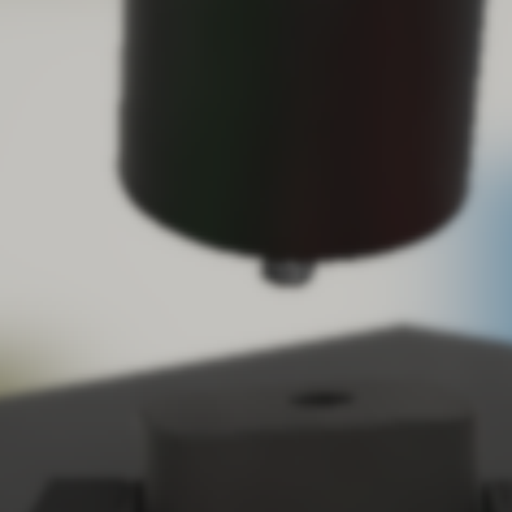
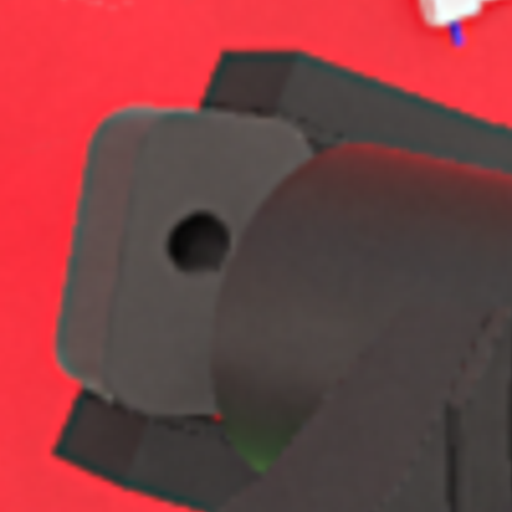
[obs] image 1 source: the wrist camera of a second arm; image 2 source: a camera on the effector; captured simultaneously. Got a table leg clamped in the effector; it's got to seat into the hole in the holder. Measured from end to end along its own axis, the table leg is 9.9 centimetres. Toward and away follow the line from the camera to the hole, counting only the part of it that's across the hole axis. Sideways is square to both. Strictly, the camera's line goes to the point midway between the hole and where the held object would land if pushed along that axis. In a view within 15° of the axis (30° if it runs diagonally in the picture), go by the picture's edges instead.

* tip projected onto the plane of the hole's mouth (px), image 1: [289, 403]
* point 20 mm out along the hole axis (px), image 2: [264, 260]
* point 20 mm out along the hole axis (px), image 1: [316, 206]
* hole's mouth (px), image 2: [200, 243]
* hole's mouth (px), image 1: [320, 398]
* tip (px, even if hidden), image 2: [246, 289]
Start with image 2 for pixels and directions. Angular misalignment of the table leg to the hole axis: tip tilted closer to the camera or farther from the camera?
closer
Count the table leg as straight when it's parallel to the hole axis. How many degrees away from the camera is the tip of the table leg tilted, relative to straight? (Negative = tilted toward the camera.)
-27°
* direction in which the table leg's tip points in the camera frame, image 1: [-0.06, 0.84, 0.54]
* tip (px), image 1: [286, 273]
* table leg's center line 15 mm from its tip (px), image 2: [358, 314]
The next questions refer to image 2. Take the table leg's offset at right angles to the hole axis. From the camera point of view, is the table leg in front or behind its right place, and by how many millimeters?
Behind, 1.7 mm
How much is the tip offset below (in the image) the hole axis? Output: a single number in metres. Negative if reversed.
0.0033
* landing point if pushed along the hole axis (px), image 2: [204, 277]
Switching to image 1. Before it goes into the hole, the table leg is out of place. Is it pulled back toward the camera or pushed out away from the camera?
Pulled back
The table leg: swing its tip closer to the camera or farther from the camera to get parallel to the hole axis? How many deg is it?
closer, 27°
